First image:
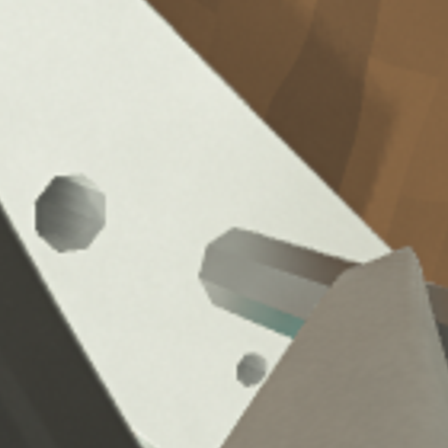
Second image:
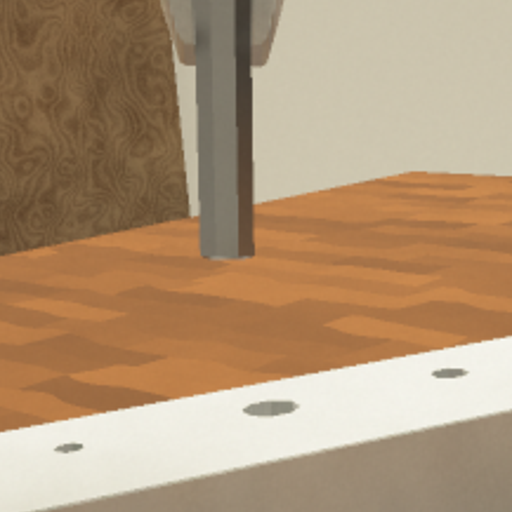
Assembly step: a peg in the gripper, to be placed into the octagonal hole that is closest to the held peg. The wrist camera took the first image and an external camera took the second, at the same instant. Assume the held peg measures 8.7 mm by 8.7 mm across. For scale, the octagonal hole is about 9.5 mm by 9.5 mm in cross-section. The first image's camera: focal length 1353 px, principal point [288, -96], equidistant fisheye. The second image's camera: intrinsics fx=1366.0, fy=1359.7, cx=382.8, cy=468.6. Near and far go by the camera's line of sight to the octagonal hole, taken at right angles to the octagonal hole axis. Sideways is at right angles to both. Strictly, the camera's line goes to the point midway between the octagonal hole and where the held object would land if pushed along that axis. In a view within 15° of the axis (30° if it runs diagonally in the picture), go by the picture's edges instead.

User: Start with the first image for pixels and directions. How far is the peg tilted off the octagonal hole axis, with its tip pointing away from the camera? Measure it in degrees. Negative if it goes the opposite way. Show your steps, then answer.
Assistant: If it were straight, the peg would be seen about 34° from end-on
It's seen about 28° from end-on
Its back end leans 34 - 28 = 6° nearer to the camera, so its tip points further from the camera
Answer: 6
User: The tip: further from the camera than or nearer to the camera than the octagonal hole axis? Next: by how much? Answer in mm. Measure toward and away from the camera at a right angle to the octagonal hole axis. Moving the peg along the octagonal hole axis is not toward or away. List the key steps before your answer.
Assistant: The first image: tip at [235, 268], octagonal hole at [70, 213]
The second image: tip at [227, 257], octagonal hole at [271, 408]
Let g be the gap along the axis, d the offset away from the first image's camera, and s the offset downward in the first image
s ≈ -0.5 mm
In the first image it looks 18.5 mm out along the axis: 0.45 g + 0.89 d = 18.5
In the second image it looks 25.1 mm out along the axis: 0.96 g - 0.18 d + 0.22 s = 25.1
Solving: g = 27.5 mm, d = 6.9 mm
Answer: Further, 6.9 mm
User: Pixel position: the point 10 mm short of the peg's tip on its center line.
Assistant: [279, 284]
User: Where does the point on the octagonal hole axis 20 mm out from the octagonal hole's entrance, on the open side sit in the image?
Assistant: [148, 242]
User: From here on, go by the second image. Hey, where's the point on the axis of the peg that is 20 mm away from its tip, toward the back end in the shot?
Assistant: [224, 131]
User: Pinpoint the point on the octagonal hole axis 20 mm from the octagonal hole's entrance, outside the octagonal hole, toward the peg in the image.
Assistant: [260, 294]
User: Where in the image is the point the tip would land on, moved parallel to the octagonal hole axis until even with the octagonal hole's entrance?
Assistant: [243, 418]
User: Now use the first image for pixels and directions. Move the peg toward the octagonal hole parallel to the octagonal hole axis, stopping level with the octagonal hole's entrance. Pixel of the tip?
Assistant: [117, 226]
